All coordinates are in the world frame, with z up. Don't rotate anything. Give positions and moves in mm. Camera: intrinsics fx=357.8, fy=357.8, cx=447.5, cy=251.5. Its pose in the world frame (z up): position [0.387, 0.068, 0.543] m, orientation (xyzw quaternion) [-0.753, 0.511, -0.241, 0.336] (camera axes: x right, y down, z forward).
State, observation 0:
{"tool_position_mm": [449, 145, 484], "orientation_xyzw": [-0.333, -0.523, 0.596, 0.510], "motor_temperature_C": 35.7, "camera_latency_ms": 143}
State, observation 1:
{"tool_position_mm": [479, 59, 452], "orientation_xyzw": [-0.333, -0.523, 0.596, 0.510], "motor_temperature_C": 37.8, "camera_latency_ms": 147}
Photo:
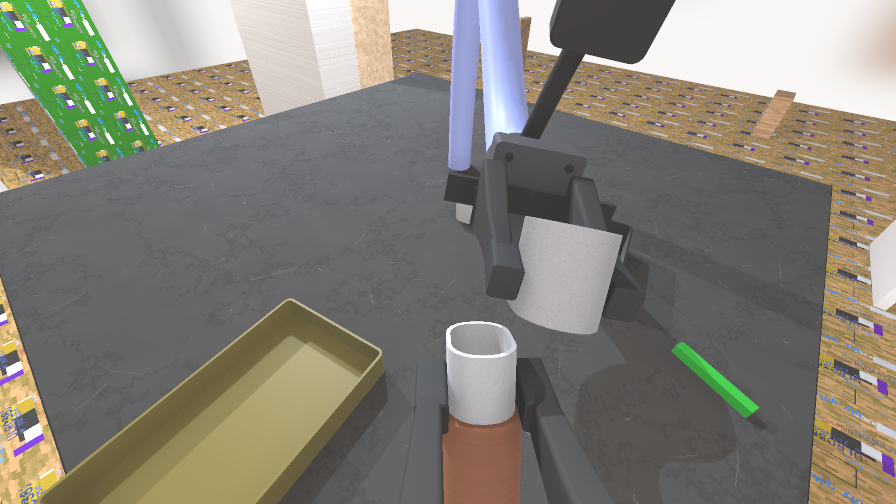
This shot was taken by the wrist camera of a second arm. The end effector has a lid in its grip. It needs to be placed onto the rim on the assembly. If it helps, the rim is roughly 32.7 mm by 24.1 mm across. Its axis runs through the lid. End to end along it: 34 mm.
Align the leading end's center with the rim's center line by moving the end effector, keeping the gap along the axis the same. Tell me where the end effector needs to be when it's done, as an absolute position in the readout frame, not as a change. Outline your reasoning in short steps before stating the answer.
Now at [479, 59, 452]
Move by [-15, 23, 3]
x: 479 - 15 = 464
y: 59 + 23 = 82
z: 452 + 3 = 455
Answer: [464, 82, 455]
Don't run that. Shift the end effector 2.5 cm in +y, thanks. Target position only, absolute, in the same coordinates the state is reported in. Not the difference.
[479, 84, 452]
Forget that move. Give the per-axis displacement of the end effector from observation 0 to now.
[30, -86, -32]
